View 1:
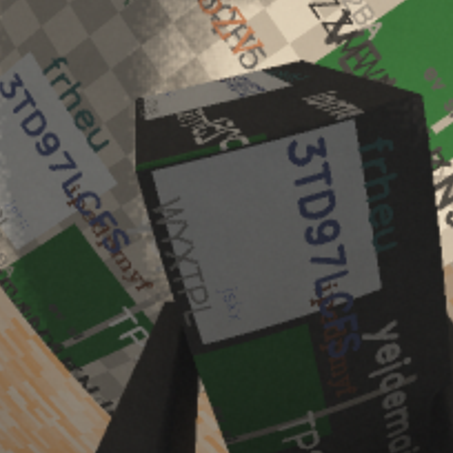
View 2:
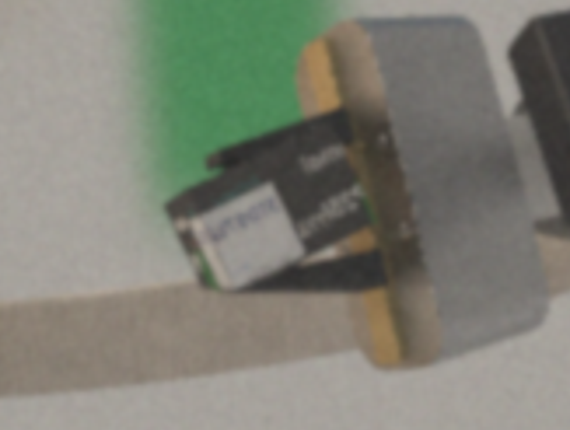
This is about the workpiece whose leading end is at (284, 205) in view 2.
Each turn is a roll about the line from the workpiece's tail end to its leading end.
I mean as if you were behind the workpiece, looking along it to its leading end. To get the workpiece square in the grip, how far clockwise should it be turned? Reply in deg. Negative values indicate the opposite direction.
-14.3

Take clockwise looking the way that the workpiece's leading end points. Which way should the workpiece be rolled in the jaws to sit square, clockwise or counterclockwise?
counterclockwise

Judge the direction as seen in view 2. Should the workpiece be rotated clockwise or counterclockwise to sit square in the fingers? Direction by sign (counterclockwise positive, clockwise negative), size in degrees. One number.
-14.3
